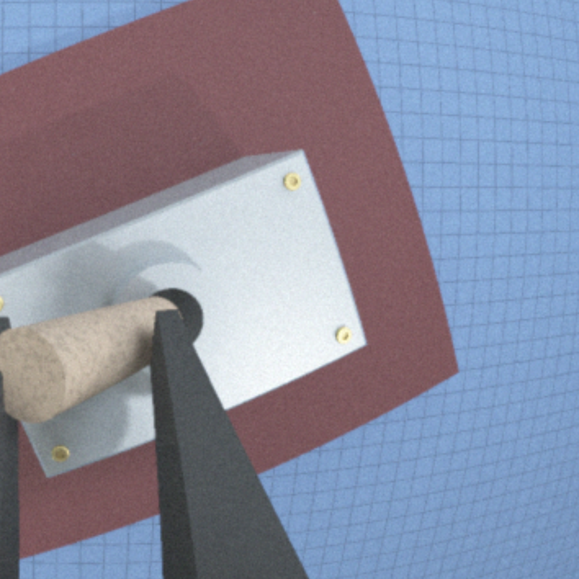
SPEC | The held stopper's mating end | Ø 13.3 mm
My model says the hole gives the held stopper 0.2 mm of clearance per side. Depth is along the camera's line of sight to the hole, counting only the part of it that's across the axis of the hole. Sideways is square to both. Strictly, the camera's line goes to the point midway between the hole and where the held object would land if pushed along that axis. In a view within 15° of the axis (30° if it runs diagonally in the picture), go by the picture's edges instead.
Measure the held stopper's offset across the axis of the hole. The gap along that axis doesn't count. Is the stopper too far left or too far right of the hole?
left

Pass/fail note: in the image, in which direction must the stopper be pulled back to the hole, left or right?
Right

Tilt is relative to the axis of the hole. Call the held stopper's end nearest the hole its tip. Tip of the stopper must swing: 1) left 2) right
1

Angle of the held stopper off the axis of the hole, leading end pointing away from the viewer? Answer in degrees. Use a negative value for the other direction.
+20.2

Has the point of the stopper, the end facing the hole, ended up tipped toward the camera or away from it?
Away from it
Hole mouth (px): (171, 320)
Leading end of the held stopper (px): (156, 326)
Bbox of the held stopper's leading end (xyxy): [129, 297, 183, 355]
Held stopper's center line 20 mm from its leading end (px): (104, 346)
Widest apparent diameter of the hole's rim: 67 px
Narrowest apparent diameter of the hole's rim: 64 px
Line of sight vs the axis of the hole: 15.6 degrees
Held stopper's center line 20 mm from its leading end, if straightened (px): (170, 354)
